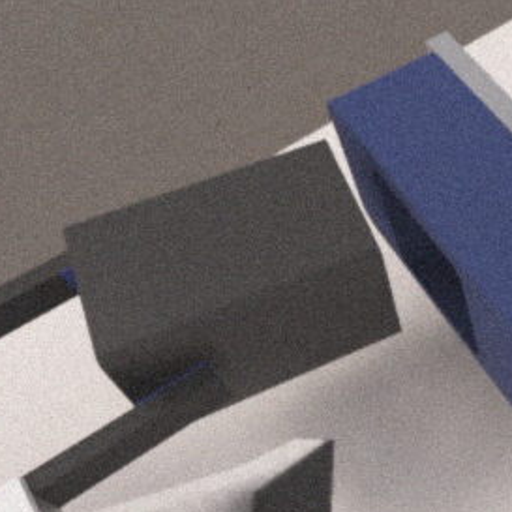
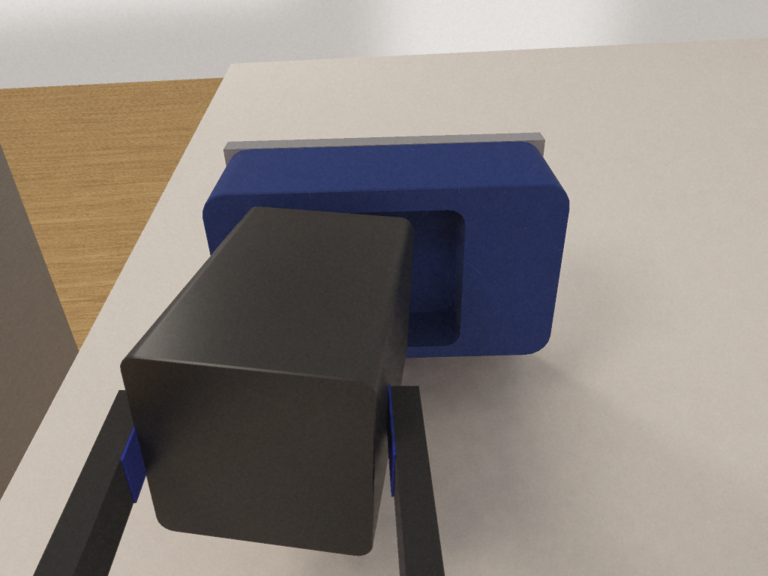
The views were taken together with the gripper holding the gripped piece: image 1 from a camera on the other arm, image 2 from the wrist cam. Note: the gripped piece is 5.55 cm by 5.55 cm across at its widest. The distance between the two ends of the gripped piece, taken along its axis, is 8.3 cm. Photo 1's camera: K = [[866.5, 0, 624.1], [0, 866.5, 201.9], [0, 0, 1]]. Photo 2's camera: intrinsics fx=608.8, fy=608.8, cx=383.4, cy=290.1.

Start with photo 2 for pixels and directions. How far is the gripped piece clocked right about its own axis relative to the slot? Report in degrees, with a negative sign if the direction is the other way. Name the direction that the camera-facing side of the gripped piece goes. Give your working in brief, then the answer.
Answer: Across its tip, its midline runs from (252, 278) to (410, 293)
Matched to the slot, that would run from (253, 282) to (410, 289)
So it's rolled about 3° right
Final answer: 3
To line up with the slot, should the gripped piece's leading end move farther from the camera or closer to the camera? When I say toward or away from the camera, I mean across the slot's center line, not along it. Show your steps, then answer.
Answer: Photo 2: tip at (330, 285), slot at (382, 284)
Photo 1: tip at (364, 237), slot at (426, 264)
Let g be the gap along the axis, d the offset away from photo 2's camera, and s the offset to the right in photo 2
s ≈ -18.7 mm
In photo 2 it looks 0.2 mm out along the axis: 0.53 g + 0.84 d + 0.07 s = 0.2
In photo 1 it looks 13.6 mm out along the axis: 0.98 g + 0.15 d - 0.08 s = 13.6
Solving: g = 13.4 mm, d = -6.6 mm
Final answer: farther
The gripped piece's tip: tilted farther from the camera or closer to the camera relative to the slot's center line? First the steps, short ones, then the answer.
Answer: If it were straight, the gripped piece would be seen about 33° from end-on
It's seen about 32° from end-on
Its tail end leans 33 - 32 = 1° closer to the camera, so its tip points farther from the camera
Final answer: farther
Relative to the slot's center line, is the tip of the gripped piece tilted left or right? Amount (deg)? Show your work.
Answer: Tip at (330, 285)
50 mm back along its center line: (292, 374)
If it were straight, that would be at (318, 382)
The difference has a component of 26.4 px left
At about 3.63 px/mm, that's 26.4 / 3.63 = 7.3 mm
Its tail end leans asin(7.3 / 50) = 8° that way, so its tip points right
Final answer: 8 degrees right
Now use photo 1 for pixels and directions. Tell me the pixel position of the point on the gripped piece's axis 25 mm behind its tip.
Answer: (294, 264)
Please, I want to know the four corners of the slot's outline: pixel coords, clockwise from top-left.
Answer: (369, 161), (459, 274), (481, 361), (401, 256)
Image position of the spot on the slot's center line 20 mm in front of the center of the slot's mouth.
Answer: (377, 293)
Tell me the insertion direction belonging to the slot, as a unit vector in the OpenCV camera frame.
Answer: [0.78, -0.48, 0.39]
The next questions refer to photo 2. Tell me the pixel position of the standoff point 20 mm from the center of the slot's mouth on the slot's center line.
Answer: (383, 315)
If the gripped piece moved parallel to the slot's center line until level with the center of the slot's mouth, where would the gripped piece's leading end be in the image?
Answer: (332, 266)
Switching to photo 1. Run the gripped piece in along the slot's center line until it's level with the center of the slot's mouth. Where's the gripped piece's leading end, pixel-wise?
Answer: (397, 219)
